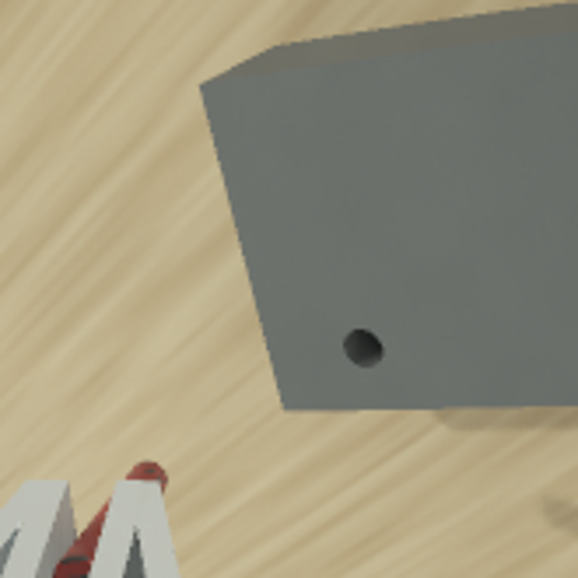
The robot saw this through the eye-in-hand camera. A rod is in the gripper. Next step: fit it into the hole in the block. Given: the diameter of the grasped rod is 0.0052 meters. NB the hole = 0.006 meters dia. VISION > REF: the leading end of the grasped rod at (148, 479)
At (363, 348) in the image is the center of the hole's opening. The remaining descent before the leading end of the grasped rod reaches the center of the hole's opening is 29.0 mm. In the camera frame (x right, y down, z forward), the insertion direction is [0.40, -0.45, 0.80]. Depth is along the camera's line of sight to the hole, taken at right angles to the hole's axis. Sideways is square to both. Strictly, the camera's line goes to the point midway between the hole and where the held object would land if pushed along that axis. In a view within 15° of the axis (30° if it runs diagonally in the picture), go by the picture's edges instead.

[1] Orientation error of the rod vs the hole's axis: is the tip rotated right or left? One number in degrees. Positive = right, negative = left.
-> -4
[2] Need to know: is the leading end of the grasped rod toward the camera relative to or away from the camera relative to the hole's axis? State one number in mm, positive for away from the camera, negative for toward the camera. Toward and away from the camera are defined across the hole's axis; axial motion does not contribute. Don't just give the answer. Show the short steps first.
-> Tip at (148, 479), hole at (363, 348)
Gap along the axis ≈ 29.0 mm
Pushed straight in, it lands at (246, 382)
Its miss has a component of 105.9 px away from the camera
Scale that way ≈ 5.59 px/mm
Offset = 105.9 / 5.59 = 18.9 mm
Answer: 18.9
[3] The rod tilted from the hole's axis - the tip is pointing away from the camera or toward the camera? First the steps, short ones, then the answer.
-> If it were straight, the rod would be seen about 45° from end-on
It's seen about 15° from end-on
Its rear end leans 45 - 15 = 30° toward the camera, so its tip points away from the camera
Answer: Away
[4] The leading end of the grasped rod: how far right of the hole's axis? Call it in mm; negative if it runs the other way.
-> -8.8
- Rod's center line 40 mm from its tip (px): (90, 562)
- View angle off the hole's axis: 34°
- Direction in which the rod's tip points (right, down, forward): [0.03, -0.15, 0.99]
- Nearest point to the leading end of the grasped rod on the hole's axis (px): (275, 447)
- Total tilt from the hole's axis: 30°
